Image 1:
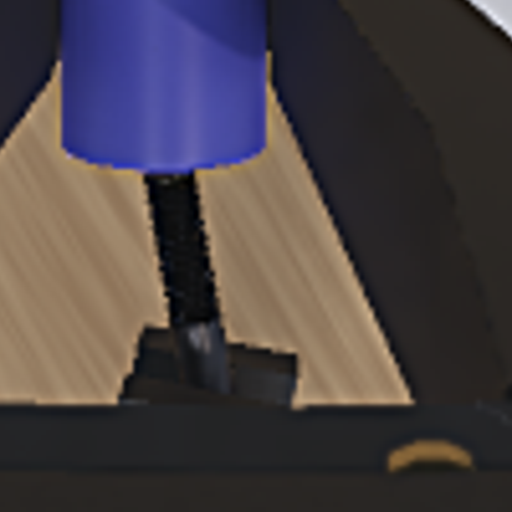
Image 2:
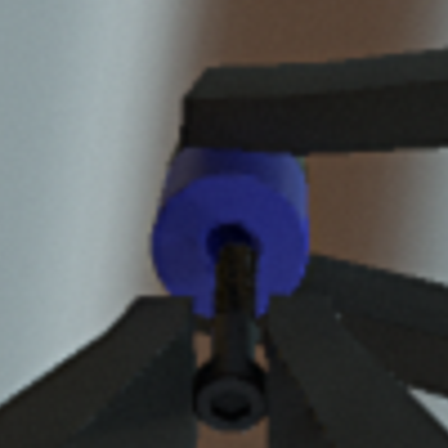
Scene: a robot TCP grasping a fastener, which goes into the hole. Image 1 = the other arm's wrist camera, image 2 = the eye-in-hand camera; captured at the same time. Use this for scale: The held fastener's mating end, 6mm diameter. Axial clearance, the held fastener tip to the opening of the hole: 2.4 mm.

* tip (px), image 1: (168, 171)
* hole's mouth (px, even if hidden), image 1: (163, 146)
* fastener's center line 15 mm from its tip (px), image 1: (192, 303)
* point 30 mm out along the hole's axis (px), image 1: (164, 406)
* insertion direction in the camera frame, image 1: [0.01, -1.00, -0.09]
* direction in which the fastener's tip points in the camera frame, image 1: [-0.16, -0.98, -0.08]
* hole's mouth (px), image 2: (228, 249)
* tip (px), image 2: (237, 259)
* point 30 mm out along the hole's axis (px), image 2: (217, 341)
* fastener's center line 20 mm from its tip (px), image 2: (233, 343)
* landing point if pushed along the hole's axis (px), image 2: (238, 253)
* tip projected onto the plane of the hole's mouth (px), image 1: (168, 149)
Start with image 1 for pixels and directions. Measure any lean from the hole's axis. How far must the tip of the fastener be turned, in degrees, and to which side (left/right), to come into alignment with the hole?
10 degrees, right
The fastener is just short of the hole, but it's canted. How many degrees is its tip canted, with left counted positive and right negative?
+10°
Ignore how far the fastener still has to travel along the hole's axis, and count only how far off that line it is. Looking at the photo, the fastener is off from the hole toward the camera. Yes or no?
Yes
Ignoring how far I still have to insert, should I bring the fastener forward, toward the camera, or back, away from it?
I should bring it back.
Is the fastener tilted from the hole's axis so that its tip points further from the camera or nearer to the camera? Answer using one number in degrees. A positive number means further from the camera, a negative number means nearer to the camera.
1
